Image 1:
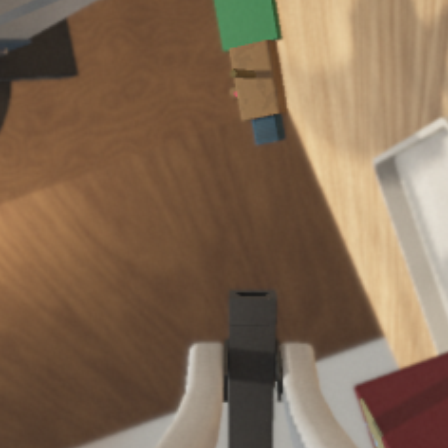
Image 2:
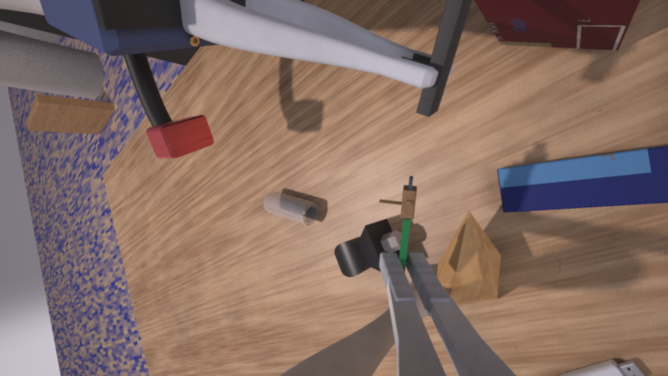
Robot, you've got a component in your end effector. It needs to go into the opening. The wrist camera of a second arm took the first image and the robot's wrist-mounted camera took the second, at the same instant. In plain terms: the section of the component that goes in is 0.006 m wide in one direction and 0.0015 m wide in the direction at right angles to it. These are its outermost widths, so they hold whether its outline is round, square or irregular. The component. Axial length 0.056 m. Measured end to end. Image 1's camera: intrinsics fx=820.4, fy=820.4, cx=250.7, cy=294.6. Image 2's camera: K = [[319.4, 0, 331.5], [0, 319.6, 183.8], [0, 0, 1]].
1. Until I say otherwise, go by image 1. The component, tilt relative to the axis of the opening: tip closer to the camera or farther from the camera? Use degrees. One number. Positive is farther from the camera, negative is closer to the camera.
-13
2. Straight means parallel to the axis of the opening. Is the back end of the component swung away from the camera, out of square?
Yes
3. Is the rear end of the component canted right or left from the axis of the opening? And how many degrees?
11° left
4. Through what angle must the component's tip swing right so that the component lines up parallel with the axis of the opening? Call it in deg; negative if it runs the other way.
-11
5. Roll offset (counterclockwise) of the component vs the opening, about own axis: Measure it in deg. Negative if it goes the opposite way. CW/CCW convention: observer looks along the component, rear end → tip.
-20
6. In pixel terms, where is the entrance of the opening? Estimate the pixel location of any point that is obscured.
(252, 294)
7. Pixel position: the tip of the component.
(269, 142)
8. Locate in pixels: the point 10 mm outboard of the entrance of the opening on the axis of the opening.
(253, 246)
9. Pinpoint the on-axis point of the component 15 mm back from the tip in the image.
(255, 59)
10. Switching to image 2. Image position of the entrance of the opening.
(427, 111)
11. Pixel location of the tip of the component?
(411, 177)
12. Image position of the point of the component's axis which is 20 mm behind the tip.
(406, 220)
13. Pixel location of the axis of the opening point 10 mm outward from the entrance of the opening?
(419, 136)
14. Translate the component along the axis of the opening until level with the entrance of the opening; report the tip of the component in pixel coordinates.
(431, 110)
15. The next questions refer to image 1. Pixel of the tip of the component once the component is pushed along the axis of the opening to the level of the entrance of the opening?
(266, 293)
